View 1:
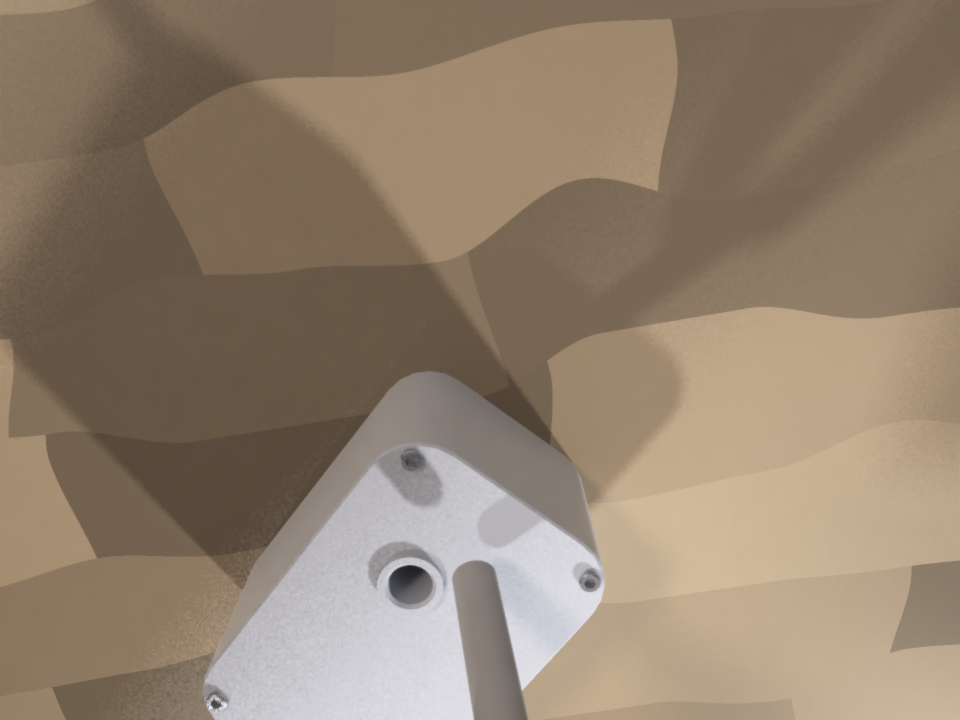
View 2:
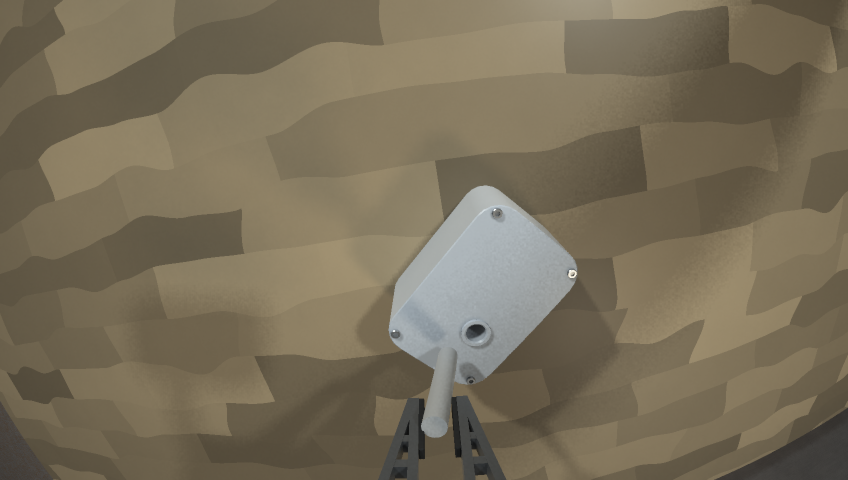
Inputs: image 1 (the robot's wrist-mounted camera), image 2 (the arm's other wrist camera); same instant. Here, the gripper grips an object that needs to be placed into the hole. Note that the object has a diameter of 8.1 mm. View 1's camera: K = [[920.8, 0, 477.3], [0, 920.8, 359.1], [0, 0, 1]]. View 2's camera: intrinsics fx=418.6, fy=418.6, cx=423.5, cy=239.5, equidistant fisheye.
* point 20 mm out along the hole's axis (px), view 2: (481, 360)
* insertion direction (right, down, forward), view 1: [0.00, -0.31, 0.95]
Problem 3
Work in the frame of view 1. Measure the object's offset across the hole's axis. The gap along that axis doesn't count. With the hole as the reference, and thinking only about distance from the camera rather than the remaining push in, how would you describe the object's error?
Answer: Closer to the camera than the target
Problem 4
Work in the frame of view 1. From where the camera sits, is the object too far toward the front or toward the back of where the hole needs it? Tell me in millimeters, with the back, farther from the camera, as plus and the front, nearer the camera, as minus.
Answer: -7 mm
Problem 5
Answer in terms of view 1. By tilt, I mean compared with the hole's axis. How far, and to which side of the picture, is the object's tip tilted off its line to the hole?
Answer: 8.0° to the left
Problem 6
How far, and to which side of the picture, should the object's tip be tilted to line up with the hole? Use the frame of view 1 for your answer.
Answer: 8.0° to the right
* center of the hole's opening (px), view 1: (410, 586)
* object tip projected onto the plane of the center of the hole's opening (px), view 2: (447, 346)
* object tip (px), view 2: (448, 355)
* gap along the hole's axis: 7 mm
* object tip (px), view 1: (474, 577)
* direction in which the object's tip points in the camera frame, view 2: [0.13, -0.15, 0.98]
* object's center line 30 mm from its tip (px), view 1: (498, 708)
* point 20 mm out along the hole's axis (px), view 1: (402, 650)
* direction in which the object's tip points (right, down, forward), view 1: [-0.13, -0.46, 0.88]
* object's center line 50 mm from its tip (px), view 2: (435, 420)
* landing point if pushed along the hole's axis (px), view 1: (474, 557)
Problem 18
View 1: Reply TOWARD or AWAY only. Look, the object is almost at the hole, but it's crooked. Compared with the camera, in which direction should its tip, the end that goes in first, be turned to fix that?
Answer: AWAY
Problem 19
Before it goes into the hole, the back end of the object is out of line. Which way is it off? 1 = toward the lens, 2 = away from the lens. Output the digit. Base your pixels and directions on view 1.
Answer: 2
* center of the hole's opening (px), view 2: (476, 333)
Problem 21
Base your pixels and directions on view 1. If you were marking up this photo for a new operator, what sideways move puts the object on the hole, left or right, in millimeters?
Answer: Left, 12 mm
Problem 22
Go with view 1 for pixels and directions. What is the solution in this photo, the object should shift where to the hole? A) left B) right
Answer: A
